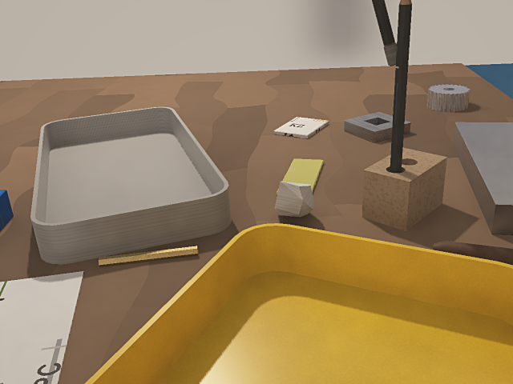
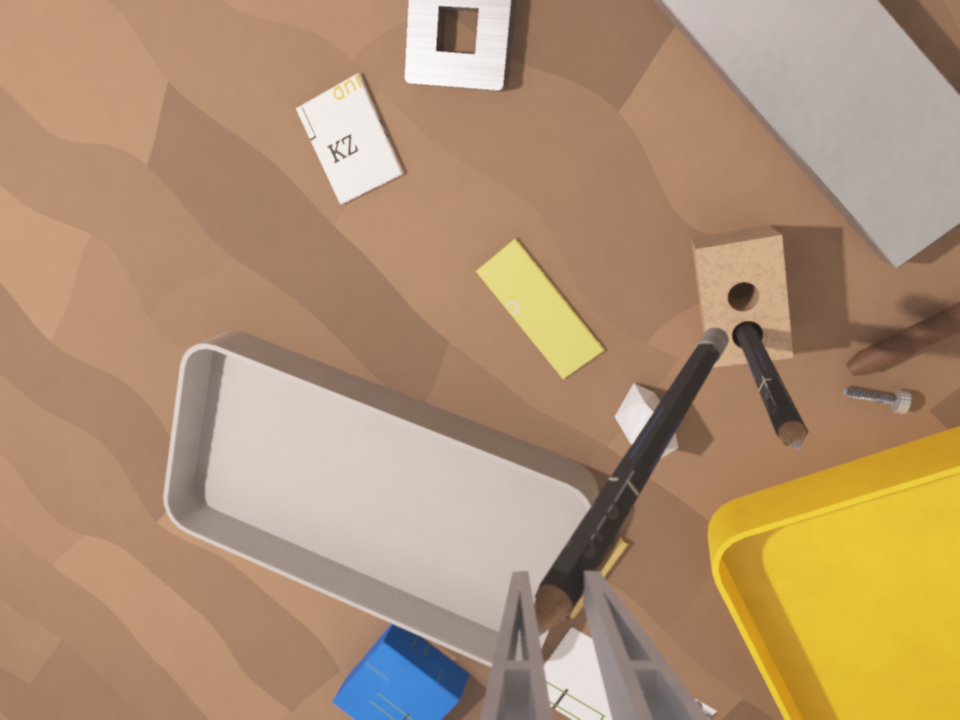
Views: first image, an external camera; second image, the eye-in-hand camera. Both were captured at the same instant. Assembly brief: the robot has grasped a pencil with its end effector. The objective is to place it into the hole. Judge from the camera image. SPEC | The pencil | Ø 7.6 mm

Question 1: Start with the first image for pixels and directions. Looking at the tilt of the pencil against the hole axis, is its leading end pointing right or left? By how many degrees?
right, 17°
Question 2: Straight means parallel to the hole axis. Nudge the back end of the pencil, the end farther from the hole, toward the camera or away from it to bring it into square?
Toward the camera
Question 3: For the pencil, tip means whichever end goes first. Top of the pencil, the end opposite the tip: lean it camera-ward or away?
Camera-ward
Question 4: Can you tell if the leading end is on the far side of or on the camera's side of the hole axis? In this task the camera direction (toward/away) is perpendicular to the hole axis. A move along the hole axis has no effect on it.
far side
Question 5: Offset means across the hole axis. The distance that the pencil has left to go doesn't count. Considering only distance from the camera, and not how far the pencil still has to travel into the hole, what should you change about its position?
Move it closer to the camera
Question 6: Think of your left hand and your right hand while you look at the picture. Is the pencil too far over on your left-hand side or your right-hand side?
It's too far over on the left-hand side.
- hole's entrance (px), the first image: (408, 161)
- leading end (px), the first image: (395, 64)
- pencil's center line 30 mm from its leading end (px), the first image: (381, 13)
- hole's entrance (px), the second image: (743, 296)
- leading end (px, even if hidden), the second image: (716, 337)
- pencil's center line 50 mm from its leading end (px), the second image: (669, 413)
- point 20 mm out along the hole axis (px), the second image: (749, 309)
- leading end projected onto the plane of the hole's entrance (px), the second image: (704, 297)
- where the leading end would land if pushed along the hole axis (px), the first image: (390, 156)
